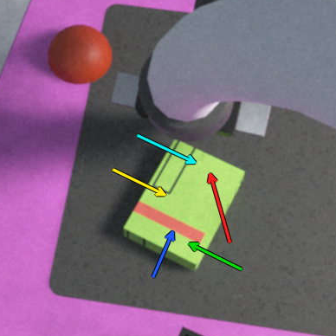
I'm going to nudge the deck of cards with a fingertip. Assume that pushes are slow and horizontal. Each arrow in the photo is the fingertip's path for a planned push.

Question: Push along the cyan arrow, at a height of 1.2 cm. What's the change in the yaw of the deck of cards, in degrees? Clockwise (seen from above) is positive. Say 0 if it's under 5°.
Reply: 28
